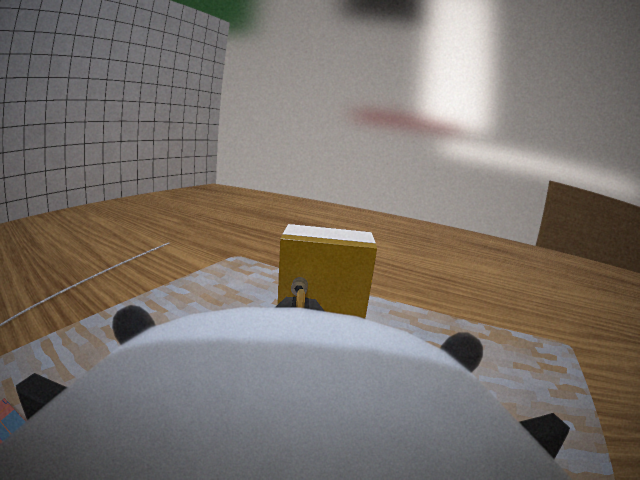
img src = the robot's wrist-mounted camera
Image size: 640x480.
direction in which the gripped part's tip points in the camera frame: [-0.04, -0.10, 0.99]
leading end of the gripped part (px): (301, 292)
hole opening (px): (298, 289)
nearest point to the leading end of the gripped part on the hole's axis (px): (298, 290)

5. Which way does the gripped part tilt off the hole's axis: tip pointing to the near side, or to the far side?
far side

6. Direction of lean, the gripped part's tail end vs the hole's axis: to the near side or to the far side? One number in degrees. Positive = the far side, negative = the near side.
-12.2

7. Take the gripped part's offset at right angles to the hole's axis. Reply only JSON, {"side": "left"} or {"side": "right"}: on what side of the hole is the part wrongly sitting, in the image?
{"side": "right"}

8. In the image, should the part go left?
Yes

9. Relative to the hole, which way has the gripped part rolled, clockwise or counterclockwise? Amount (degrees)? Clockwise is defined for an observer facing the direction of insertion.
Unclear from this view: probably between 21.0 degrees clockwise and 14.0 degrees counterclockwise. A closer look or another angle would help.
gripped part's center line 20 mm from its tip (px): (300, 306)
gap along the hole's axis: 1.5 mm

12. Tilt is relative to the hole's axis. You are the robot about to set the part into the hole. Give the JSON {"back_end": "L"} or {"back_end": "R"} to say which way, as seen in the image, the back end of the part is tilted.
{"back_end": "R"}

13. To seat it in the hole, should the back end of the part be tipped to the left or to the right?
left
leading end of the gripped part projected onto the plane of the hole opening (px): (301, 290)
